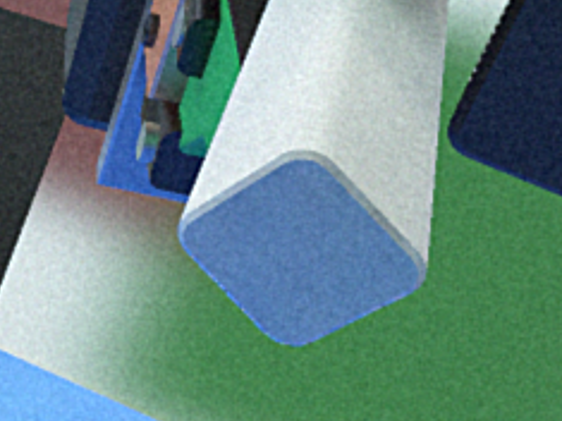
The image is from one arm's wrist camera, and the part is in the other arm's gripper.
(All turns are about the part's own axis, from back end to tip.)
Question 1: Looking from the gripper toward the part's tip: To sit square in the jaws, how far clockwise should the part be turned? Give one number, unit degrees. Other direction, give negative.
31
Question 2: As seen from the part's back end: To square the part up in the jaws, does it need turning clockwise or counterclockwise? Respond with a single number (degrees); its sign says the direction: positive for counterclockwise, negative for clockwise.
-31
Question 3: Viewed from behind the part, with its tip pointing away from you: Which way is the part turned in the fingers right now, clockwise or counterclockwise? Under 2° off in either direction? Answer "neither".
Counterclockwise
